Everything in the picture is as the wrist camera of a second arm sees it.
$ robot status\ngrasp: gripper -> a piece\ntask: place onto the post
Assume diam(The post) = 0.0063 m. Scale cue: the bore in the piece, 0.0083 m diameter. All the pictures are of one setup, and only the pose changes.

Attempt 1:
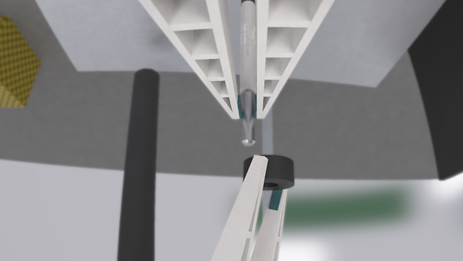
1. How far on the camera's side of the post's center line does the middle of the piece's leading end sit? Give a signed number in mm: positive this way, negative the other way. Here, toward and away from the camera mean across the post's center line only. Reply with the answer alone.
+5
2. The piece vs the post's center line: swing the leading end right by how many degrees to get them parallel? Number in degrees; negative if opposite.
-1.6
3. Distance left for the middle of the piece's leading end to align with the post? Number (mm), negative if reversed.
+9
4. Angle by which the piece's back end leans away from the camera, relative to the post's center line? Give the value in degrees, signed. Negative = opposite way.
+0.1
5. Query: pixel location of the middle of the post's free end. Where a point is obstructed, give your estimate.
x=248, y=144
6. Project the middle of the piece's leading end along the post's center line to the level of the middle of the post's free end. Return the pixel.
x=268, y=140

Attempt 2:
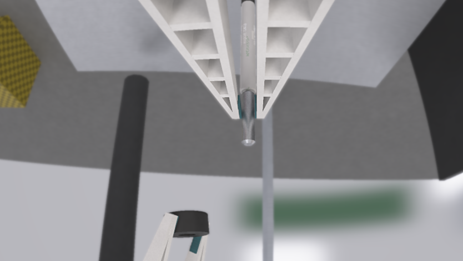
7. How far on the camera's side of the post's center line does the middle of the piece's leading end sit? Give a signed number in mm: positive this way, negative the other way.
-19
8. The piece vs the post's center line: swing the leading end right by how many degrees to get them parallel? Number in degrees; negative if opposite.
+5.8
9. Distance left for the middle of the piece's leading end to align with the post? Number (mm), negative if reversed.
-28
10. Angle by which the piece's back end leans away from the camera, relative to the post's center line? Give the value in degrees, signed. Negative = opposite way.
-3.2
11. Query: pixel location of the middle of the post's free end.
x=248, y=144
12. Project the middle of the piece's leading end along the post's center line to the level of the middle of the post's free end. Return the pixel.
x=188, y=155

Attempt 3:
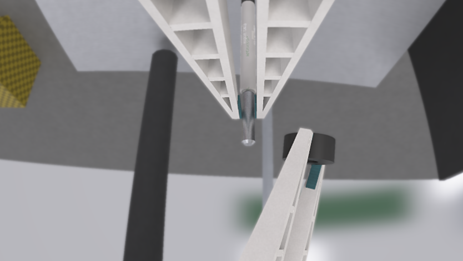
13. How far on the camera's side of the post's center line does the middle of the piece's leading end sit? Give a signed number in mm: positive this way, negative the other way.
+11
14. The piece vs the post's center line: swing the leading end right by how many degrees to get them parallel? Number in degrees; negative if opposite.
-7.5
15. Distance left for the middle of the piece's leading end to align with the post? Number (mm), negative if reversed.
+27
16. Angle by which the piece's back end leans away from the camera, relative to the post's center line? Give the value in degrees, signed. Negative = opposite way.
+11.2
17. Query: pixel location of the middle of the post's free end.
x=248, y=144
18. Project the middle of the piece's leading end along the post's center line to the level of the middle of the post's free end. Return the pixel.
x=309, y=132

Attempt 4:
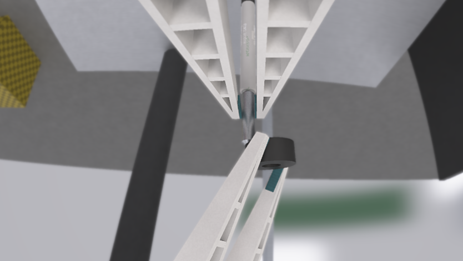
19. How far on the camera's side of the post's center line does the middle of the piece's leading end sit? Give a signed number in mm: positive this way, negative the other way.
+4
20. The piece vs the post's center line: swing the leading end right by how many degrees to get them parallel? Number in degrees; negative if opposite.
+2.8
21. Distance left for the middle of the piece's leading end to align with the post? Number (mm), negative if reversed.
+9
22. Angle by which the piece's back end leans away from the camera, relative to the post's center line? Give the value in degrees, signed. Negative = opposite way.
+7.0
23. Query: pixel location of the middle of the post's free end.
x=248, y=144
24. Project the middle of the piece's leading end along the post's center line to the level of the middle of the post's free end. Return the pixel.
x=269, y=140

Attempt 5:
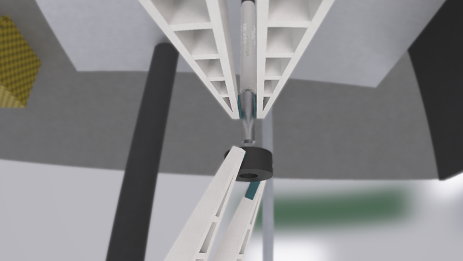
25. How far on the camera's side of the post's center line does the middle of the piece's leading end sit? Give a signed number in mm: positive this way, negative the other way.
0
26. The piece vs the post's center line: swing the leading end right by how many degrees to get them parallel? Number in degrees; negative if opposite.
0.0
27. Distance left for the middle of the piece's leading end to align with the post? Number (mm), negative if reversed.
0
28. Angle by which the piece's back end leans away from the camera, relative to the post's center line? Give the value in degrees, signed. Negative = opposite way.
0.0
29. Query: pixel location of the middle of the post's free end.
x=248, y=144
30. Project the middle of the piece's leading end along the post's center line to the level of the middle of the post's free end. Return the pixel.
x=248, y=144

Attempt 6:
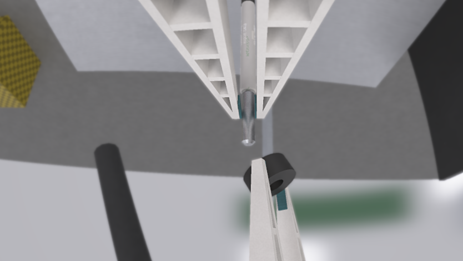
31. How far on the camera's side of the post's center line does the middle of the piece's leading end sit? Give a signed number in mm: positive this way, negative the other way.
-2
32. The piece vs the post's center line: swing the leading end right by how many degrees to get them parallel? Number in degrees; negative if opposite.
+28.3
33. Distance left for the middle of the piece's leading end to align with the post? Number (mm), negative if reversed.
+7
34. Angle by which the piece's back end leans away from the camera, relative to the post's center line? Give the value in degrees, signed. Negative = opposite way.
-12.8
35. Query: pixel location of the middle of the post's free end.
x=248, y=144
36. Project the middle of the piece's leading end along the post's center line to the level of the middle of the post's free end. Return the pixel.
x=263, y=146

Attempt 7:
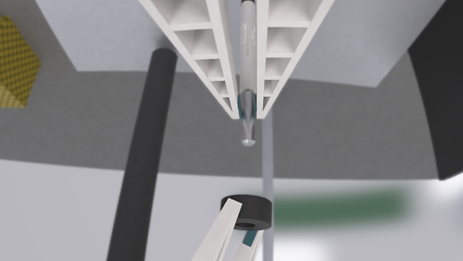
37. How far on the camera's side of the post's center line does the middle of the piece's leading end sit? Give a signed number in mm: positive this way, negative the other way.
+2
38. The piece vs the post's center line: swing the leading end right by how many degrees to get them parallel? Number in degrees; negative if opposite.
-3.7
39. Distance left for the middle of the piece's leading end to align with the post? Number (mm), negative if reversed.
-1
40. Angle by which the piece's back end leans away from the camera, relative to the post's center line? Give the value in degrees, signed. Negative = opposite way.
-7.3
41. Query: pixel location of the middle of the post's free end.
x=248, y=144
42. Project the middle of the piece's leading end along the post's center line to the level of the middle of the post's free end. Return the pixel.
x=246, y=142

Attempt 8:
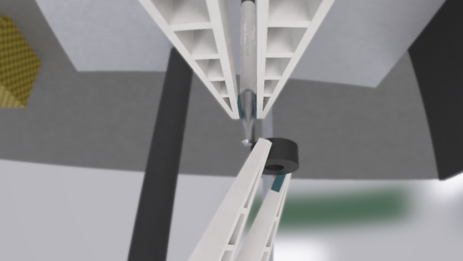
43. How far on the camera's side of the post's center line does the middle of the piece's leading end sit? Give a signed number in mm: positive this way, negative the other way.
0
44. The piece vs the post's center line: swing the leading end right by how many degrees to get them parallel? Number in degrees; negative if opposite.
-1.3
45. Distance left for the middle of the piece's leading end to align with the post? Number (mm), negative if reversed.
+12
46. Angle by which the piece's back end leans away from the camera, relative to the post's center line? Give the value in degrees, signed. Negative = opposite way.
-2.4
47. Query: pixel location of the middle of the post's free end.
x=248, y=144
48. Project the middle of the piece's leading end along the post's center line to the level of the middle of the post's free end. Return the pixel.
x=274, y=144
